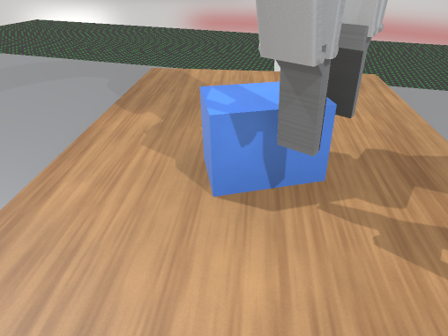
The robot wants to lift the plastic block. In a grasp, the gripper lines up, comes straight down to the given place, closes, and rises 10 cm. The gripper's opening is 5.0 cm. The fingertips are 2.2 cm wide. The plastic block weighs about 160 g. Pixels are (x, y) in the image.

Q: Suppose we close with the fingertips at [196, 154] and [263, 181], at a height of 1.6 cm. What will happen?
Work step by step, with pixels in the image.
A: Way in: a finger hits the plastic block at [203, 94].
Answer: A finger hits the plastic block on the way in.
